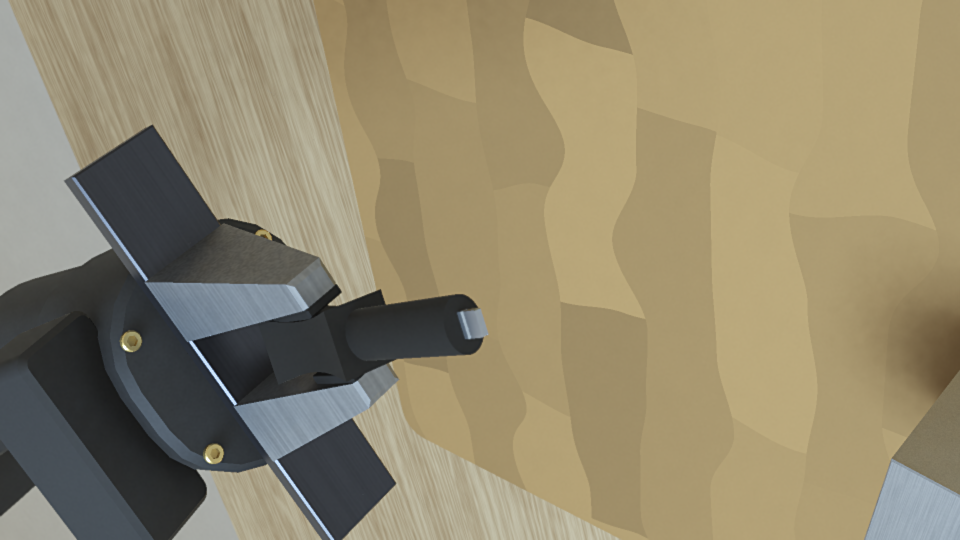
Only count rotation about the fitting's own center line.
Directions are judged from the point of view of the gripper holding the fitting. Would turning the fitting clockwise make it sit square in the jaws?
Yes
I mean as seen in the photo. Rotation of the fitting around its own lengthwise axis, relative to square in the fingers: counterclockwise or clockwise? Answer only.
Clockwise
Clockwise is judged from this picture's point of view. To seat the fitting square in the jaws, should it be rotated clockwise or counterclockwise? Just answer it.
Counterclockwise
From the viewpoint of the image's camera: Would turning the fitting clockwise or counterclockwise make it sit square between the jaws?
Counterclockwise
